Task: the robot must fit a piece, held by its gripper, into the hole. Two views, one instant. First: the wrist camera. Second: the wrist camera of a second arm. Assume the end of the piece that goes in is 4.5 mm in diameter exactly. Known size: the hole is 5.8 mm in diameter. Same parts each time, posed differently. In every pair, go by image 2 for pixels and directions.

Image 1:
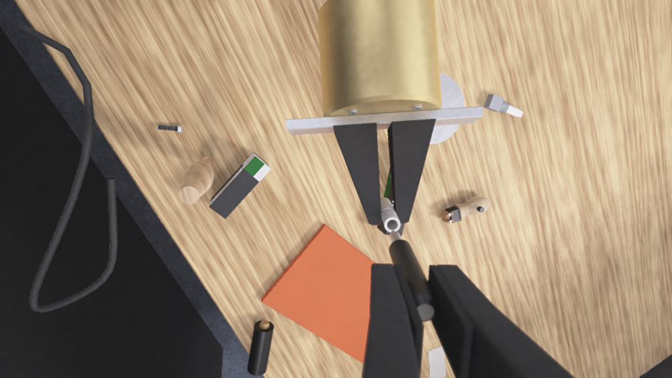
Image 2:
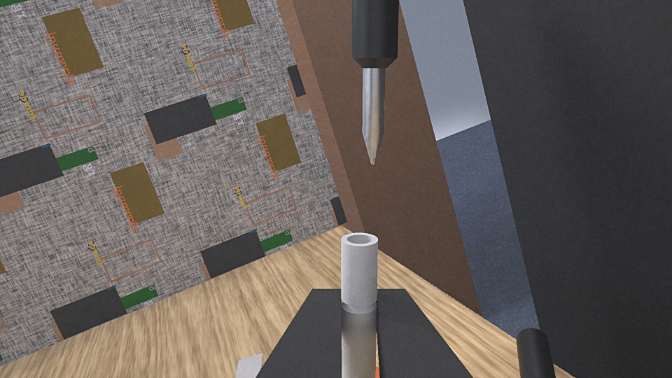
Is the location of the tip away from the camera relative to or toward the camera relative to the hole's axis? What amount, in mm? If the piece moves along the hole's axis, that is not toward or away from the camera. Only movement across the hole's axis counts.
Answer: toward, 4 mm
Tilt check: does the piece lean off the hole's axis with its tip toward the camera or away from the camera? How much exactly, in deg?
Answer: away, 0.2°
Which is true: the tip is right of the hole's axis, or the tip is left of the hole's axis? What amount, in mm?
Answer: right, 3 mm
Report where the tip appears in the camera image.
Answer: [372, 164]
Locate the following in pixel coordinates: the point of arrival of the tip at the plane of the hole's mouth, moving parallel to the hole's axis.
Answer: [371, 245]
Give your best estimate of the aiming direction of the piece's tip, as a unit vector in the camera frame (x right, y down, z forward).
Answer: [0.01, 0.96, 0.27]
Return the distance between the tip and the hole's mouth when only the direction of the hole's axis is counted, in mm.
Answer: 18 mm

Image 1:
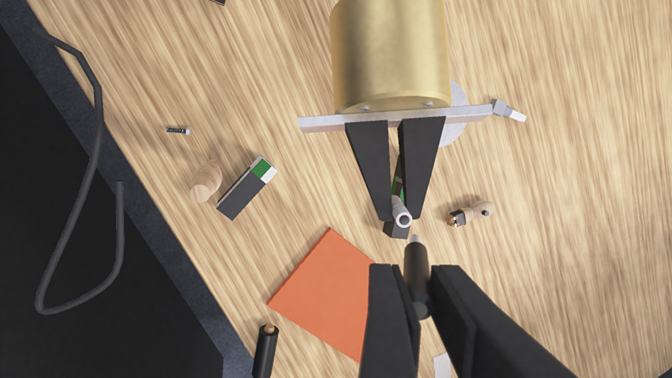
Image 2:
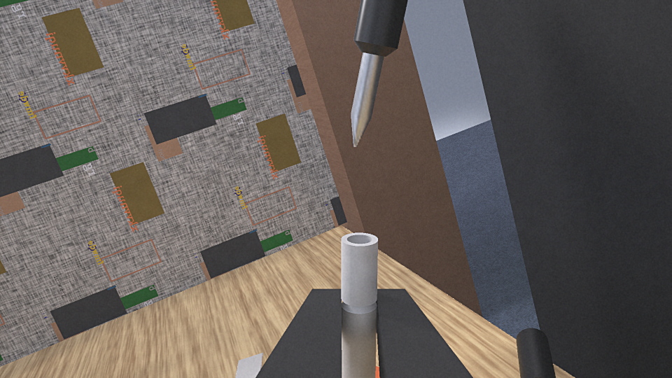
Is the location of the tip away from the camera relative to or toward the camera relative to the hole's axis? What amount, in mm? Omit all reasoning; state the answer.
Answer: 0 mm
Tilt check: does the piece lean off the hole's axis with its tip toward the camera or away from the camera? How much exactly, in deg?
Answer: away, 0.7°
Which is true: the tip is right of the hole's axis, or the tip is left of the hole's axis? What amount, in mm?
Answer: left, 1 mm
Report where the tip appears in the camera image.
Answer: [355, 146]
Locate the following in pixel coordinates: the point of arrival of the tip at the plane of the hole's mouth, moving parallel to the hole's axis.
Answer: [354, 238]
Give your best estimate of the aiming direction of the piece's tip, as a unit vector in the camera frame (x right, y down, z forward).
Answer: [-0.18, 0.94, 0.28]
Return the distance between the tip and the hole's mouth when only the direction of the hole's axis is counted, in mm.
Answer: 21 mm

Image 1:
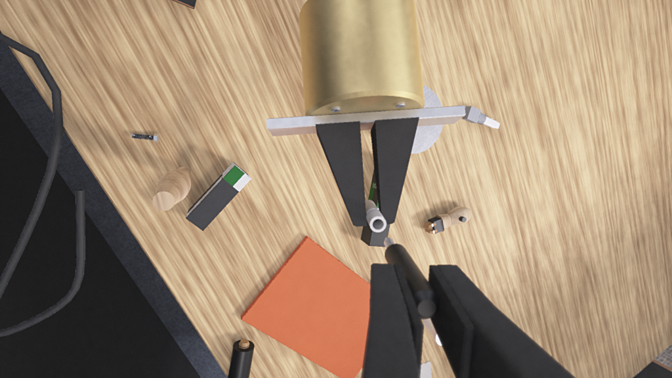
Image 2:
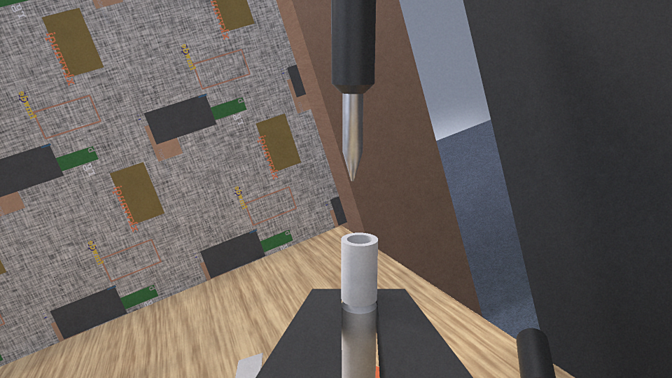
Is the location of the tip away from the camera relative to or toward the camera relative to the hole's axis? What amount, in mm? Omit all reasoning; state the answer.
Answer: away, 3 mm
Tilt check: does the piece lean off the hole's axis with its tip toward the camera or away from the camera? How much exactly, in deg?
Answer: away, 1.1°
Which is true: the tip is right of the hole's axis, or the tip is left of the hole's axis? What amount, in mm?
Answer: left, 2 mm
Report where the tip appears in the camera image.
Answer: [352, 180]
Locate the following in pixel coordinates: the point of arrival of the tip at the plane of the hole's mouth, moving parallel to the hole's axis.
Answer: [352, 234]
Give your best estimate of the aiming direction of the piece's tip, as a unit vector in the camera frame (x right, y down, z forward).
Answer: [0.00, 0.96, 0.28]
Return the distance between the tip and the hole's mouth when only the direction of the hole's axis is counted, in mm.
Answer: 13 mm

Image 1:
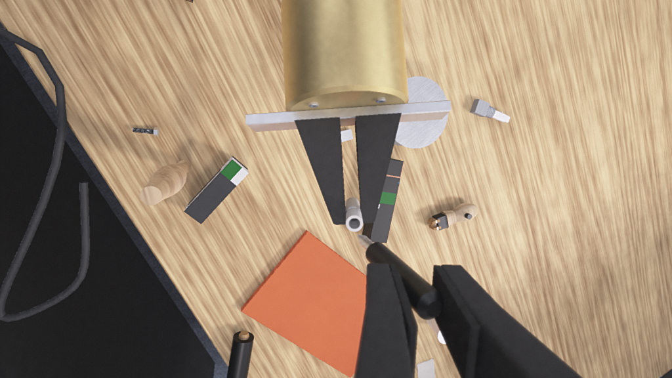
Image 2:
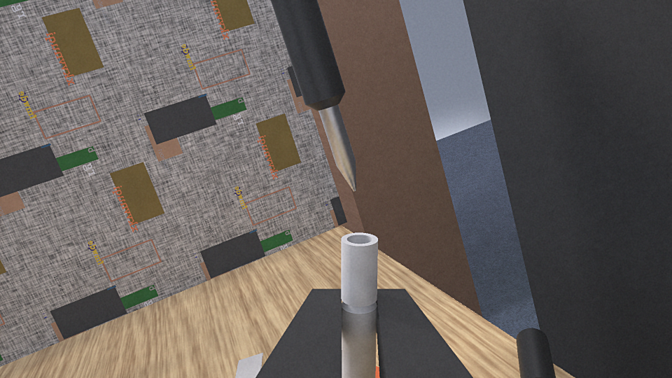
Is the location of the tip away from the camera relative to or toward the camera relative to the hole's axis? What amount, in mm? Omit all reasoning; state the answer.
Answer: away, 2 mm
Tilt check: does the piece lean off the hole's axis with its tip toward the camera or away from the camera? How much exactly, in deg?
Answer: toward, 0.6°
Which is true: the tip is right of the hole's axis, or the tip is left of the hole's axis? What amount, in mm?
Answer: left, 1 mm
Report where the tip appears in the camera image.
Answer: [354, 190]
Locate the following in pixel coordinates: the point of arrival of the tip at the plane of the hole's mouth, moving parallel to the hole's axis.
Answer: [354, 235]
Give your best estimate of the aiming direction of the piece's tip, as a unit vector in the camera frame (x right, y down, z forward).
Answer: [0.30, 0.92, 0.23]
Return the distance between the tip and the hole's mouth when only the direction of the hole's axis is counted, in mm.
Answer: 11 mm
